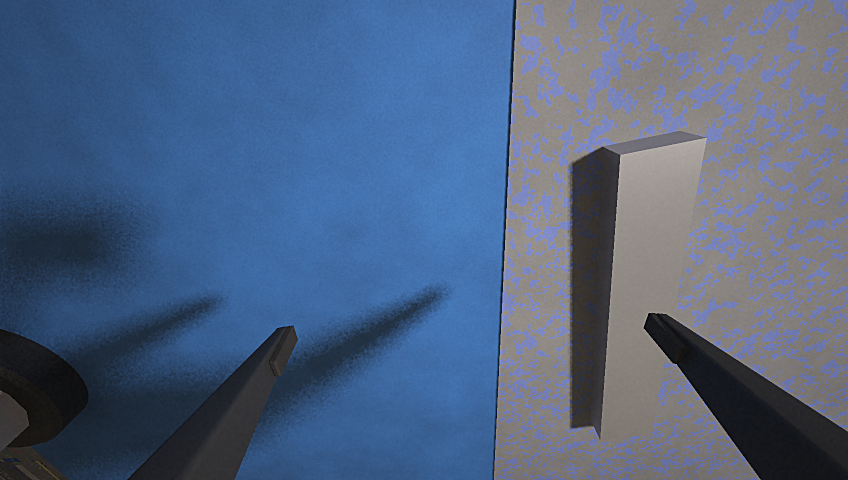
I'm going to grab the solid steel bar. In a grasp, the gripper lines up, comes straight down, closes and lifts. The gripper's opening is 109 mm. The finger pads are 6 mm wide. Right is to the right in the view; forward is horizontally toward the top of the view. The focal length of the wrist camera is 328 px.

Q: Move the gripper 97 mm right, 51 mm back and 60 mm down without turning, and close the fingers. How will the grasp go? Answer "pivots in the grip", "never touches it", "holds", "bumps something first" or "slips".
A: holds
